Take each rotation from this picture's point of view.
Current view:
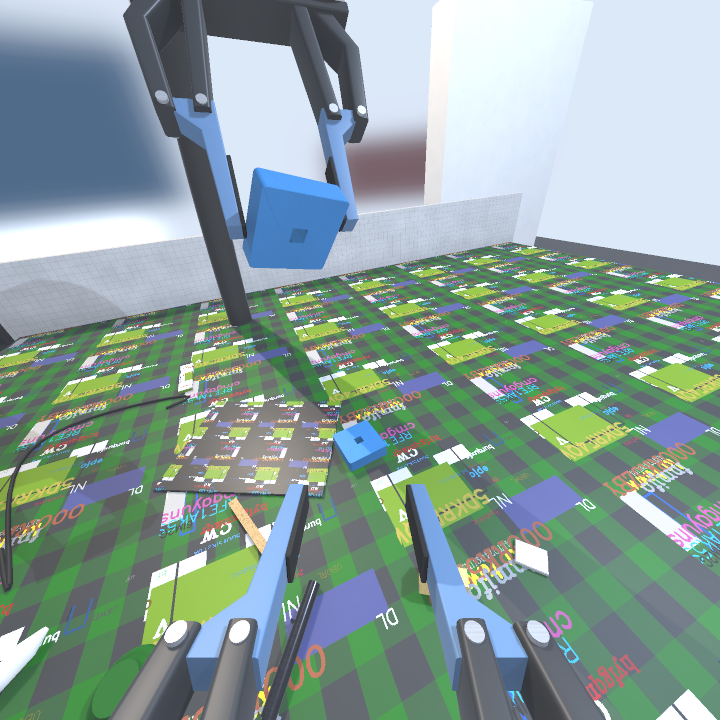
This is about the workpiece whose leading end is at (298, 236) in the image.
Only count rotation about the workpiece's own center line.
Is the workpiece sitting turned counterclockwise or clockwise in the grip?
clockwise
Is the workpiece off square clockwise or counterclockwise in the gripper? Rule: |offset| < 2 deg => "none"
clockwise
